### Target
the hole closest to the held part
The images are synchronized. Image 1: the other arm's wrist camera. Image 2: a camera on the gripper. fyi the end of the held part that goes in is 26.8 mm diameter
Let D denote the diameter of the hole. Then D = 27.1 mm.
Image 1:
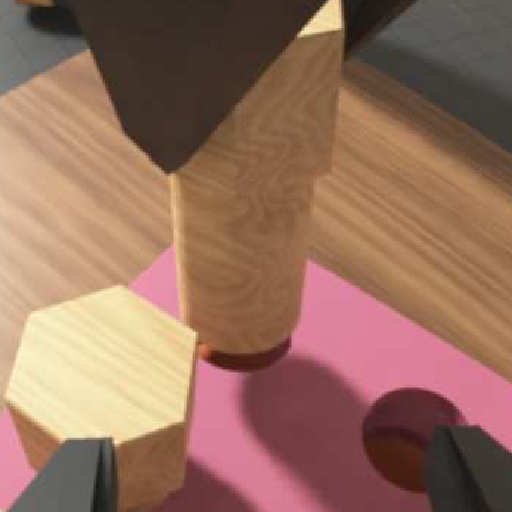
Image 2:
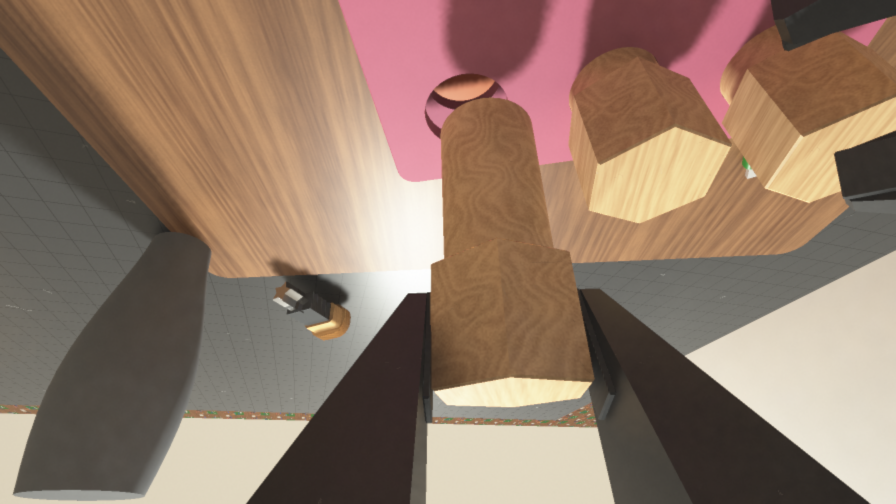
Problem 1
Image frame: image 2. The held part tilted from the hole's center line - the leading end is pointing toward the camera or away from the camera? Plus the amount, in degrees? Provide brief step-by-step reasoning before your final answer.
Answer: If it were straight, the held part would be seen about 39° from end-on
It's seen about 45° from end-on
Its back end leans 45 - 39 = 6° away from the camera, so its leading end points toward the camera
=> Toward, 6°

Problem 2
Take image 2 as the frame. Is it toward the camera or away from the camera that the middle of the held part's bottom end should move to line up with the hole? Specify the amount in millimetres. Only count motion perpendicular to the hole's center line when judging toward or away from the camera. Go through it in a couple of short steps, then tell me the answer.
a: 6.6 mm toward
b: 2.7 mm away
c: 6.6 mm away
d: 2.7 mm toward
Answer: Image 2: leading end at (485, 129), hole at (466, 112)
Image 1: leading end at (240, 311), hole at (239, 324)
Let g be the gap along the axis, d the offset away from image 2's camera, and s the offset to the right in image 2
s ≈ 5.1 mm
In image 2 it looks 5.4 mm out along the axis: 0.6 g + 0.8 d - 0.02 s = 5.4
In image 1 it looks 0.0 mm across the axis (right is positive): -0.88 d - 0.47 s = 0.0
Solving: g = 12.8 mm, d = -2.7 mm
=> b
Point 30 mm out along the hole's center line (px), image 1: (250, 241)
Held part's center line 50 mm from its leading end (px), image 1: (243, 126)
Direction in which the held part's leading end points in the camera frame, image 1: [0.05, 0.60, 0.80]
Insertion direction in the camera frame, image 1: [-0.01, 0.53, 0.85]
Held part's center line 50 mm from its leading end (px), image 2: (500, 283)
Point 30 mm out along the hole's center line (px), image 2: (474, 179)
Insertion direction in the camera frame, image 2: [-0.04, -0.82, 0.57]
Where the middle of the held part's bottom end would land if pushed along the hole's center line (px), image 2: (481, 102)
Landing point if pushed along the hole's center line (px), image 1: (236, 343)
